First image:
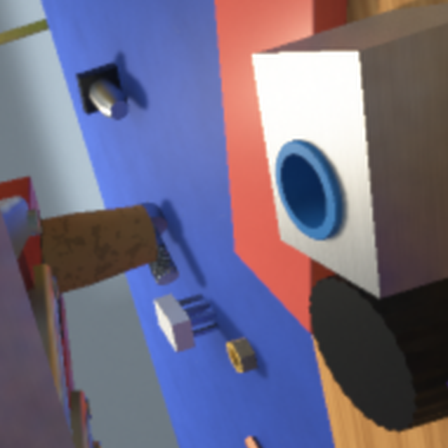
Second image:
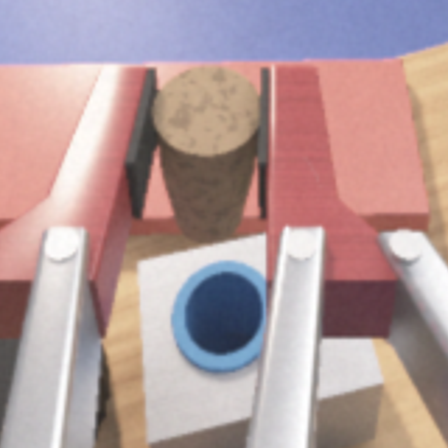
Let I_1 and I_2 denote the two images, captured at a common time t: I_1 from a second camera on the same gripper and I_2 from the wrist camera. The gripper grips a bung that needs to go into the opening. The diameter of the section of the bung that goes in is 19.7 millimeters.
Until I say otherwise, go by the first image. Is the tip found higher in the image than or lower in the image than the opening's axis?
Higher

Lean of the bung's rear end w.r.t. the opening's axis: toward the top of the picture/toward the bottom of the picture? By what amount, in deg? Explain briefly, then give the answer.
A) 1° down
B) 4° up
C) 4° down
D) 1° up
Tip at (147, 233)
20 mm back along its center line: (73, 251)
If it were straight, that would be at (74, 256)
The difference has a component of 5.0 px toward the top of the picture
At about 3.8 px/mm, that's 5.0 / 3.8 = 1.3 mm
Its rear end leans asin(1.3 / 20) = 4° that way, so its tip points toward the bottom of the picture
=> B

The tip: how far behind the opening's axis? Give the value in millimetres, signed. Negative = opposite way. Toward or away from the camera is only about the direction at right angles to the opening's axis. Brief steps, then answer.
The first image: tip at (147, 233), opening at (302, 191)
The second image: tip at (209, 210), opening at (224, 311)
Let g be the gap along the axis, d the offset away from the first image's camera, and s the offset downward in the first image
s ≈ -1.7 mm
In the first image it looks 37.5 mm out along the axis: 0.89 g + 0.45 d = 37.5
In the second image it looks 20.1 mm out along the axis: 0.41 g + 0.85 d - 0.34 s = 20.1
Solving: g = 40.4 mm, d = 3.5 mm
=> 3.5

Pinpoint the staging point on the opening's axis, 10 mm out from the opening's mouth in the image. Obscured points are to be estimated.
(264, 203)

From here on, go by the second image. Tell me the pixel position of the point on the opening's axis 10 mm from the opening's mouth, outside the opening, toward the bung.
(220, 292)

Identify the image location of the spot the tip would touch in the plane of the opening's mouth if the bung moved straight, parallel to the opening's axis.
(222, 295)

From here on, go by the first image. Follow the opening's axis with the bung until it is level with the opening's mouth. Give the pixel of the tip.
(293, 187)

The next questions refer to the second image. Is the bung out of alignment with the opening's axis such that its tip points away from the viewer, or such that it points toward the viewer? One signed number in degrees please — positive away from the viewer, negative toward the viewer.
1

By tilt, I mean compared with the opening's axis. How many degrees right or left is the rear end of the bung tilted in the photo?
5° right.

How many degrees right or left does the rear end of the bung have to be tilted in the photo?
5° left.
